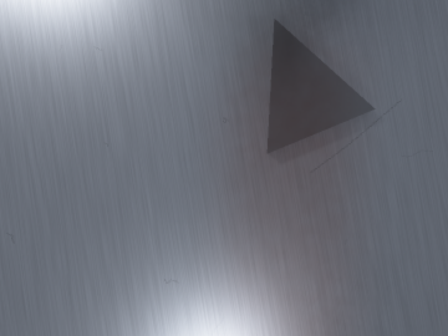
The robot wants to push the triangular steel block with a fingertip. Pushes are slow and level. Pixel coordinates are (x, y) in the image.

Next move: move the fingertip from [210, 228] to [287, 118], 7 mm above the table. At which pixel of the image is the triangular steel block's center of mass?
[305, 94]

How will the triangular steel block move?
It slides along with almost no turn.
